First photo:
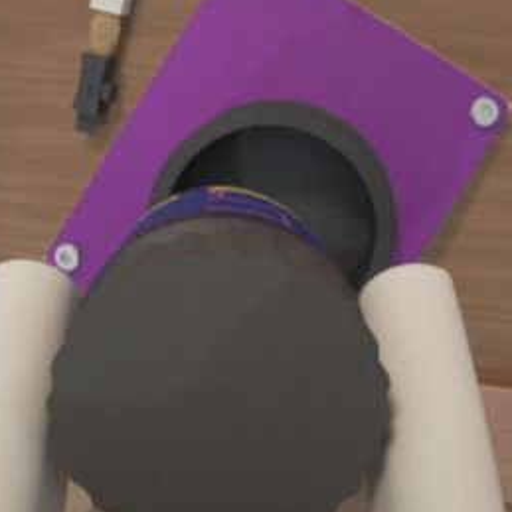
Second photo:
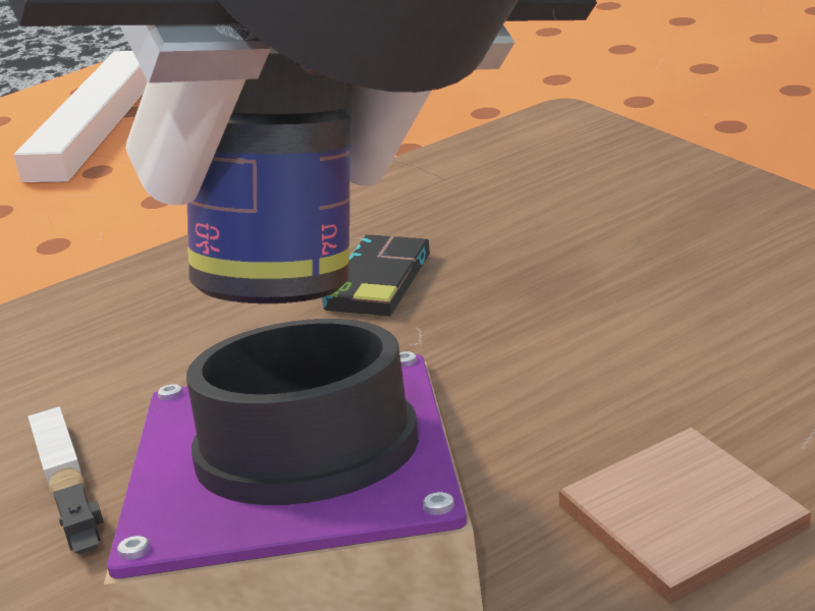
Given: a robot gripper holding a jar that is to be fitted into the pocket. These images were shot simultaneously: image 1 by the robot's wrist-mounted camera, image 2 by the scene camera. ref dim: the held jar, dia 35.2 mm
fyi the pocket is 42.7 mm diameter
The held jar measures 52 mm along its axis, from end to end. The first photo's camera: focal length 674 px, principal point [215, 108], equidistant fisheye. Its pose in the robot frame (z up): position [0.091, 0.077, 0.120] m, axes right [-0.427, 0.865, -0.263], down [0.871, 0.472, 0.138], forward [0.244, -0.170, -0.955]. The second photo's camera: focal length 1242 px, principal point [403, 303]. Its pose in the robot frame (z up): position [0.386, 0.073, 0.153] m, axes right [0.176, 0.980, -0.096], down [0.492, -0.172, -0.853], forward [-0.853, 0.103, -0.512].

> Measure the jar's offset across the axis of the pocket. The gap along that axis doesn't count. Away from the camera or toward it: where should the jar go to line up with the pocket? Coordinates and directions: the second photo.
Away from it
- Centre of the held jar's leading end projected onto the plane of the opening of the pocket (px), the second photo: [283, 371]
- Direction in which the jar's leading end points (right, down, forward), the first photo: [0.01, 0.01, 1.00]
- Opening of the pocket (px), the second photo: [292, 356]
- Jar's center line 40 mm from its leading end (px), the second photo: [267, 104]
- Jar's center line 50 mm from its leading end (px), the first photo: [218, 410]
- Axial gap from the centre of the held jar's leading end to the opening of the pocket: 20.9 mm
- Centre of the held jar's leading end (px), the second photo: [269, 285]
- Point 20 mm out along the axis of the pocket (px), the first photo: [258, 250]
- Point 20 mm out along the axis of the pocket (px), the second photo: [279, 276]
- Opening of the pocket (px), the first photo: [268, 232]
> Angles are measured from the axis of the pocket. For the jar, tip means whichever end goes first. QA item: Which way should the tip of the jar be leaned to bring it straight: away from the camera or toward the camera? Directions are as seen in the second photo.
The tip should be leaned 3° away from the camera.
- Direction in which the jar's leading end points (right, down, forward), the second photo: [-0.02, 0.97, 0.26]
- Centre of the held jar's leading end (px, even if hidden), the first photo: [219, 286]
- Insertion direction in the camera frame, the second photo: [0.12, 0.94, 0.33]
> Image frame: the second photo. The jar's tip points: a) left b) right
a
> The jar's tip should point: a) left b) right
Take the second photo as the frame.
b
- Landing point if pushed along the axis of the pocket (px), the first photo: [235, 262]
